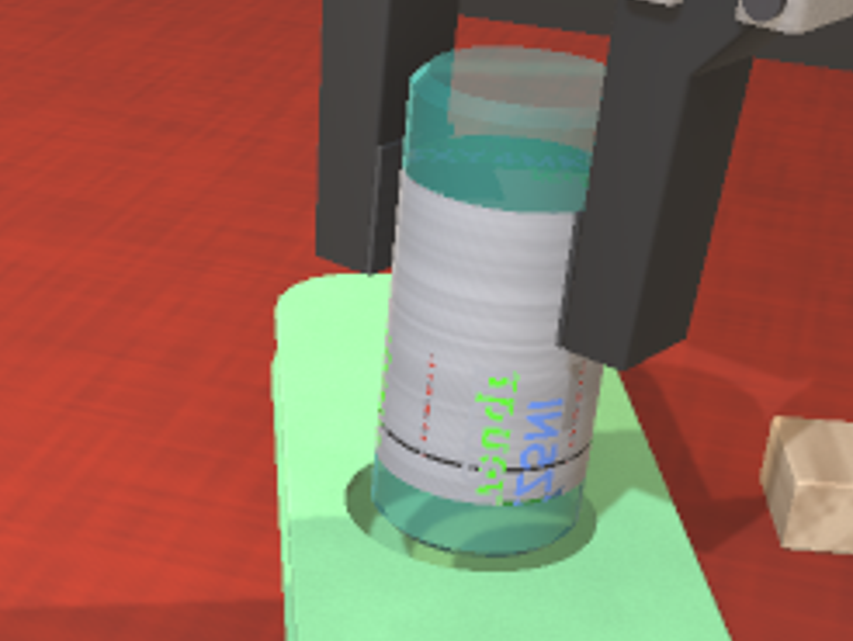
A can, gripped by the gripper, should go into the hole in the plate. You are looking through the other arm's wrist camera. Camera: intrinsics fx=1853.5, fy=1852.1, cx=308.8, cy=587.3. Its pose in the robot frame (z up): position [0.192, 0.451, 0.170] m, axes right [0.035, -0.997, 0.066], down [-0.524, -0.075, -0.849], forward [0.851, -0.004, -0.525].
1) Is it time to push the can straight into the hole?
Yes. It's lined up and straight, so push it straight in.

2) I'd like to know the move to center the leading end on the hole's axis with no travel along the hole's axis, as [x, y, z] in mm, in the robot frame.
[1.8, 0.4, 0.0]

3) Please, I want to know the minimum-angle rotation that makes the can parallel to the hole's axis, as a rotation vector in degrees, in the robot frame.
[0, 0, 0]

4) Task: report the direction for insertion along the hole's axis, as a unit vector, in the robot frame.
[0.00, 0.00, -1.00]

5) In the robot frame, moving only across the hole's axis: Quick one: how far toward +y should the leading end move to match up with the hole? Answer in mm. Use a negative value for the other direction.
0.4
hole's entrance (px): (470, 506)
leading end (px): (473, 511)
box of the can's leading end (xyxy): [384, 469, 563, 557]
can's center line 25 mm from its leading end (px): (494, 353)
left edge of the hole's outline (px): (345, 490)
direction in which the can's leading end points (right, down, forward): [-0.07, 0.85, 0.52]
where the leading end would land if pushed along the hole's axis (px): (473, 512)
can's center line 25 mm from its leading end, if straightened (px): (494, 353)
